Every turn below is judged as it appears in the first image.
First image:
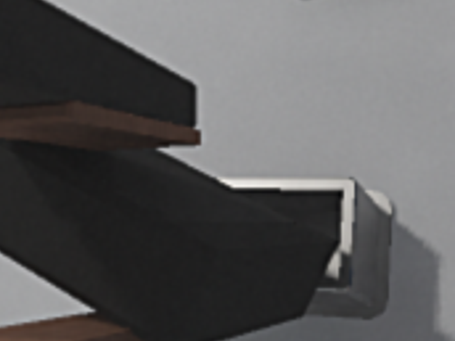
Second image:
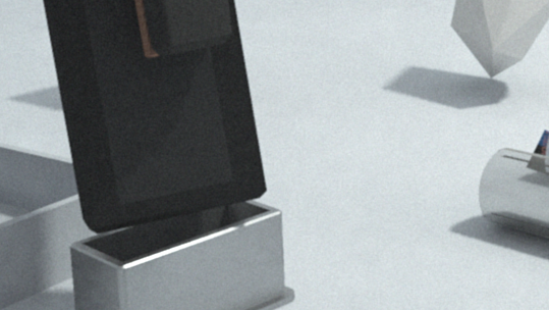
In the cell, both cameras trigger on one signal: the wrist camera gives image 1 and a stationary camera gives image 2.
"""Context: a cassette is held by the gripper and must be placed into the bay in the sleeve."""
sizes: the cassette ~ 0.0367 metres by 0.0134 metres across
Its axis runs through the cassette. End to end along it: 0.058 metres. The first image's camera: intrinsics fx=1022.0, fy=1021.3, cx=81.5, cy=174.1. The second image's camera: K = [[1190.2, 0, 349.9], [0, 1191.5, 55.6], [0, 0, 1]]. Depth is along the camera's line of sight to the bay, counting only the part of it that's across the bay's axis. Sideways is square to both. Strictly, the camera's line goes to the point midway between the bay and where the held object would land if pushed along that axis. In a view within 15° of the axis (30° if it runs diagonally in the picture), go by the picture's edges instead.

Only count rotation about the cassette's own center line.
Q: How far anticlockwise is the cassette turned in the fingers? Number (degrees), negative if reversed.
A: -28
